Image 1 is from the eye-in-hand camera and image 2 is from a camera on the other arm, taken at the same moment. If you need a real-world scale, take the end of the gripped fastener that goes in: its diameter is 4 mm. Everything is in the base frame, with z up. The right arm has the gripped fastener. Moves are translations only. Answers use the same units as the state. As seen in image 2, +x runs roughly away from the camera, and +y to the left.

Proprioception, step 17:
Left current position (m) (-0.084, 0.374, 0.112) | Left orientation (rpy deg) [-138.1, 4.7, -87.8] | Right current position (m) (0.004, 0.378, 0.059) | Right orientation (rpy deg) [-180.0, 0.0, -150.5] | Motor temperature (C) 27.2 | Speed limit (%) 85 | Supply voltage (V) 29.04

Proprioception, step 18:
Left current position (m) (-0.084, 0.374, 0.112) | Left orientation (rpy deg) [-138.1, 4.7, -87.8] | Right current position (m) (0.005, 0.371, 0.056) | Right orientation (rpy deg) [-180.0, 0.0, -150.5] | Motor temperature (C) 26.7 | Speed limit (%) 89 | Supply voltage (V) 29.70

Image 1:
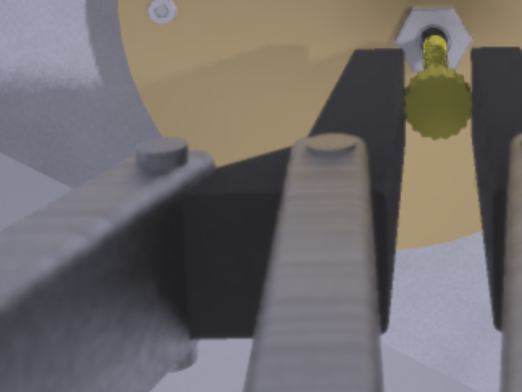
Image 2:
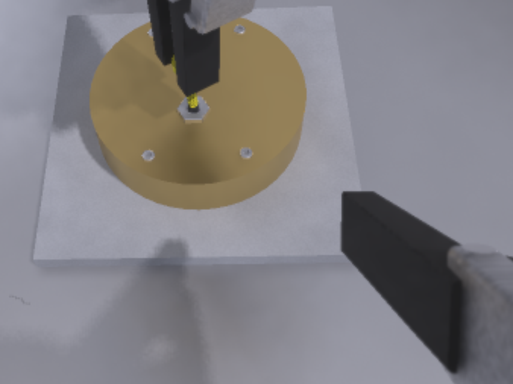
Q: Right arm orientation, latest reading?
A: [-180.0, 0.0, -150.5]
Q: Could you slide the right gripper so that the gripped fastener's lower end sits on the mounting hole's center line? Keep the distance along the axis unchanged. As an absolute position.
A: (0.005, 0.371, 0.056)
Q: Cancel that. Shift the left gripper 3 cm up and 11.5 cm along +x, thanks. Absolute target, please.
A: (0.031, 0.374, 0.142)
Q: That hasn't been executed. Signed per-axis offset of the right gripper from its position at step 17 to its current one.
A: (0.001, -0.007, -0.003)
